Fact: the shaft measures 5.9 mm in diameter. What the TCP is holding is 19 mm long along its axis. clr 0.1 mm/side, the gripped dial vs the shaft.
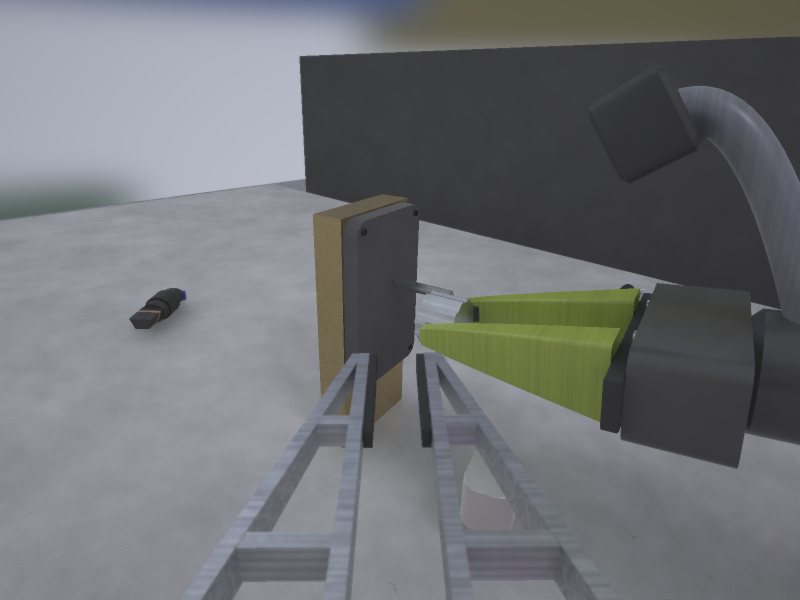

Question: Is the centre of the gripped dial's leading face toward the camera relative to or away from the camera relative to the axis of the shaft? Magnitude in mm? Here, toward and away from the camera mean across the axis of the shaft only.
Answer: Toward, 27.5 mm

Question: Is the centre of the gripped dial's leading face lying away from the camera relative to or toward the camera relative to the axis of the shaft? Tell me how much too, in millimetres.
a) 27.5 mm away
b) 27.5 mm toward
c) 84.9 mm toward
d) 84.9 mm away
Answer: b

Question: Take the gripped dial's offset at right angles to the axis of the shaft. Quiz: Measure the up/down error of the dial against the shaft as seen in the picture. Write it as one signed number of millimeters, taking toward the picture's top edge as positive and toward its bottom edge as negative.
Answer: -13.4 mm

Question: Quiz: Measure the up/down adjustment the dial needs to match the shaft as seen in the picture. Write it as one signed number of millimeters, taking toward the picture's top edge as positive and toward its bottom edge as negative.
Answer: +13.4 mm
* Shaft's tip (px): (452, 296)
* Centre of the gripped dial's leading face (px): (427, 316)
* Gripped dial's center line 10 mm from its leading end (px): (445, 321)
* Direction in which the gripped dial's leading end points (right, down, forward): [-0.84, -0.22, 0.49]
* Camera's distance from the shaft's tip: 27.3 cm
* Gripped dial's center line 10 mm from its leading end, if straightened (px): (445, 321)
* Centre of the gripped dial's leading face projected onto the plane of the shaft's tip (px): (424, 315)
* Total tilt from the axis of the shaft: 0°
